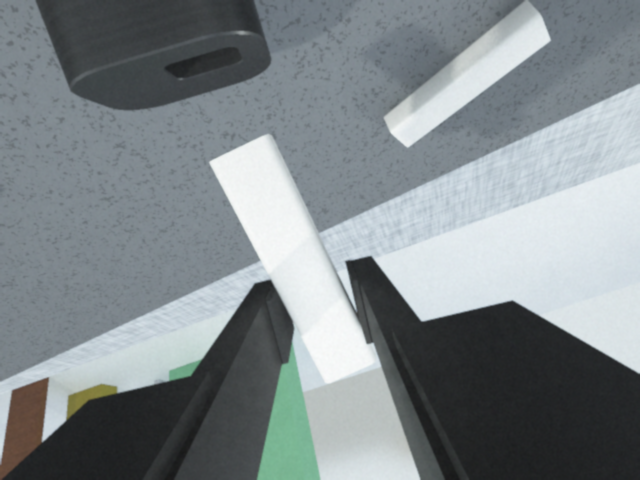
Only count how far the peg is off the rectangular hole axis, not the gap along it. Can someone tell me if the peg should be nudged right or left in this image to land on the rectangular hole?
It should be nudged left.
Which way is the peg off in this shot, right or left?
It's off to the right.
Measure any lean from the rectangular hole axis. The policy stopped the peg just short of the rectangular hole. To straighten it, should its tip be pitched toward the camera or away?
Its tip should be pitched away from the camera.
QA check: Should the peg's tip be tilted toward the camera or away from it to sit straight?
The tip should be tilted 2° away from the camera.
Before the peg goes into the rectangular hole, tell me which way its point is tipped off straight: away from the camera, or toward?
Toward
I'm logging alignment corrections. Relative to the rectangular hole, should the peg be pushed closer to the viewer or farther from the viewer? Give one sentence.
It should be pushed farther from the viewer.
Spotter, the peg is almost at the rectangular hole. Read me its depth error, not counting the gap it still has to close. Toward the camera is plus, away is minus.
+1.9 mm
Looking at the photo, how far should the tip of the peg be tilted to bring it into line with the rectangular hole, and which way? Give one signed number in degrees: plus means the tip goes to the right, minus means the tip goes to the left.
9°
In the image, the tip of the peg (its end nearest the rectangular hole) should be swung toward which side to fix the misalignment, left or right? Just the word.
right
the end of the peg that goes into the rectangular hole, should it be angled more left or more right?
right
